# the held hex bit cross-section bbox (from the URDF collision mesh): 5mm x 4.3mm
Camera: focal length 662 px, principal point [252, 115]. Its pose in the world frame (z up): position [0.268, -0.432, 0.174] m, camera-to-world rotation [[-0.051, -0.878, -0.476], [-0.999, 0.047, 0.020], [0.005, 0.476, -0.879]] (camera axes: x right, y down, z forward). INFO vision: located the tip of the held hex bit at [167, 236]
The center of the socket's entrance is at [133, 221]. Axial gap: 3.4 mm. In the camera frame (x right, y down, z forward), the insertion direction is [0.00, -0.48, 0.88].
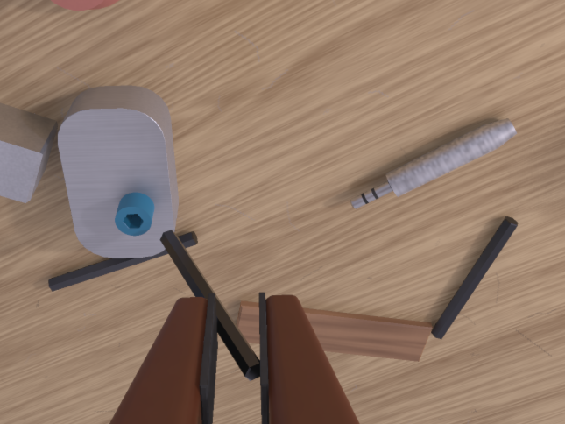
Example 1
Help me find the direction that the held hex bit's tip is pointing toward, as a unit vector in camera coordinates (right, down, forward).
[-0.46, -0.41, 0.79]
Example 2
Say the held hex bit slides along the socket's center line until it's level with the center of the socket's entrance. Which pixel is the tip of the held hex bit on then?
[168, 228]
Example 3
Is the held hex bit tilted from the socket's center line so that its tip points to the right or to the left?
Left
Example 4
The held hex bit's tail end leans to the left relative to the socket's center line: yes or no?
No
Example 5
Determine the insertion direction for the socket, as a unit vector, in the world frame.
[0.00, 0.00, -1.00]
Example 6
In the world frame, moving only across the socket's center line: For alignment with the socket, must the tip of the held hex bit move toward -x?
No
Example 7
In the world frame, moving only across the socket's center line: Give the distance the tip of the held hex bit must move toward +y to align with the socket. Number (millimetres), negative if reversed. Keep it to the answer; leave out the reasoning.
10
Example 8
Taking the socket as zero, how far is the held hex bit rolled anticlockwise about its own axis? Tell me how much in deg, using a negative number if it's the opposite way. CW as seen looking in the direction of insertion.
0
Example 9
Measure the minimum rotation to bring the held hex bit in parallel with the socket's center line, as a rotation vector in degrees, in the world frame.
[-27, 1, 0]
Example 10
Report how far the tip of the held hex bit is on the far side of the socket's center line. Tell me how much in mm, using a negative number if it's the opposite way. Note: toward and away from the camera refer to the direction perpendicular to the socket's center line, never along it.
0
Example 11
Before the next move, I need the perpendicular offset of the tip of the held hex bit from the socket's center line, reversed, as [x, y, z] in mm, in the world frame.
[3.2, 9.9, 0.0]
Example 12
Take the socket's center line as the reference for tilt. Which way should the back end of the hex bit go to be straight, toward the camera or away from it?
Away from the camera, by 7°.
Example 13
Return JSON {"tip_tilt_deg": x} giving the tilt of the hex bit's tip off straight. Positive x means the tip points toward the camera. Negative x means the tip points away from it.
{"tip_tilt_deg": -7}
